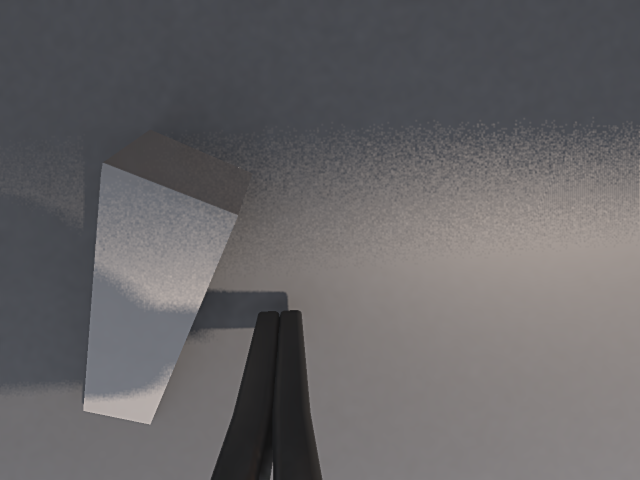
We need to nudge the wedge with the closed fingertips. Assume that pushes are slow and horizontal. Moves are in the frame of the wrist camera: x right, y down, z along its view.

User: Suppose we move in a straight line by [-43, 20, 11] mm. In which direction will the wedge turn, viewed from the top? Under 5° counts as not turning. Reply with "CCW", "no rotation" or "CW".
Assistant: CW

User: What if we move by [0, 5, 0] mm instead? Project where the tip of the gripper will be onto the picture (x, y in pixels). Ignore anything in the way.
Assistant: [281, 348]
